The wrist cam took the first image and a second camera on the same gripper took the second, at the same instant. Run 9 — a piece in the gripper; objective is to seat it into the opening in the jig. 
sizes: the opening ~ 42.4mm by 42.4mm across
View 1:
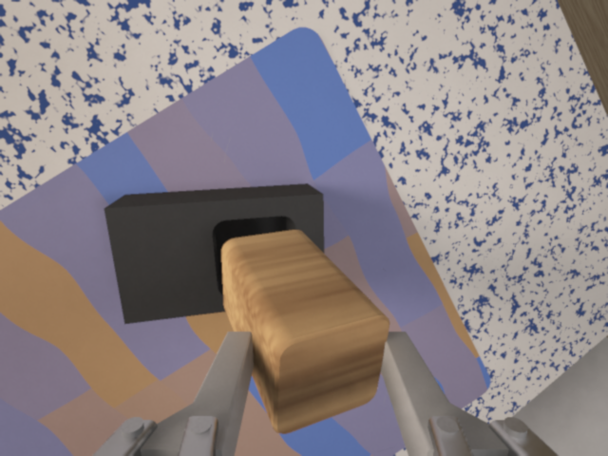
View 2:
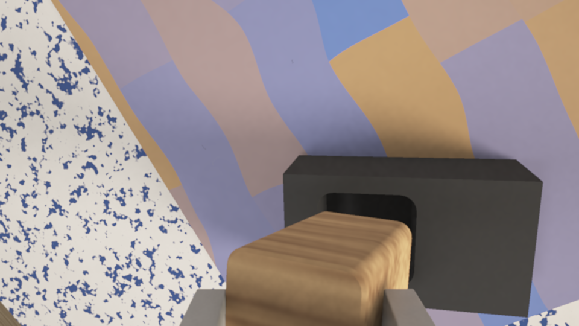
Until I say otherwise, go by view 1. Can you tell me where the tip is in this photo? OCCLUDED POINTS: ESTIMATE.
(264, 270)
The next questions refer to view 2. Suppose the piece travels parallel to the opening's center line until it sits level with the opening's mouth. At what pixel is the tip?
(361, 241)
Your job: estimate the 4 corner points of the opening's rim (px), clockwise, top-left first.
(317, 192), (417, 195), (413, 287), (318, 280)
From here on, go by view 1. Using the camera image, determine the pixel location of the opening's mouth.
(256, 257)
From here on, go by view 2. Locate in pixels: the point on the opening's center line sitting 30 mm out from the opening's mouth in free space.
(361, 272)
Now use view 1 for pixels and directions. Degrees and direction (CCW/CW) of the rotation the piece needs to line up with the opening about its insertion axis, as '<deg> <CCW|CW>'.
1.7 CCW
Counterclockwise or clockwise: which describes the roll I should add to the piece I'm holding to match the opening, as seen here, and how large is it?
Counterclockwise, 1.7°.
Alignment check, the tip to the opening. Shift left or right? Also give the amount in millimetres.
2.0 mm left
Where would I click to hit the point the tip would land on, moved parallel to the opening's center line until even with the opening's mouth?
(260, 255)
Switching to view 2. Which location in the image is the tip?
(358, 264)
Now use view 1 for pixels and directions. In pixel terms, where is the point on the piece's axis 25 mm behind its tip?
(284, 301)
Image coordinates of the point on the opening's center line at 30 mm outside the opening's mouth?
(262, 280)
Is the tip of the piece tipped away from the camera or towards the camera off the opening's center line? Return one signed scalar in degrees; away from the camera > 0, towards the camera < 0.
-12.8
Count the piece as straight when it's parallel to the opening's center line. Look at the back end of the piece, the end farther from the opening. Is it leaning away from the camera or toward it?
Away
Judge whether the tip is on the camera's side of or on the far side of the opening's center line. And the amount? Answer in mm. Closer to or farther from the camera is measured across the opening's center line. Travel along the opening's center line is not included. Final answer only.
0.7 mm to the camera's side
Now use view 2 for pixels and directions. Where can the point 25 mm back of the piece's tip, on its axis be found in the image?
(338, 283)
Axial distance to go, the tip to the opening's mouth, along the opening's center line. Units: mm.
22.2 mm
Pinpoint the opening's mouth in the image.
(365, 239)
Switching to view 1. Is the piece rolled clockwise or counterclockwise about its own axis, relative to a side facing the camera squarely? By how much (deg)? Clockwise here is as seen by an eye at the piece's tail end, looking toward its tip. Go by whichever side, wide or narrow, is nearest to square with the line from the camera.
28.1° clockwise
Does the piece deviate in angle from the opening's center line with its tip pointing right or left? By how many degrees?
10.3° left
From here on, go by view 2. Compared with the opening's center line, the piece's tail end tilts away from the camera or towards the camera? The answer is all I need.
towards
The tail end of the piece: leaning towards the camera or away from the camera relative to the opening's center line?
towards
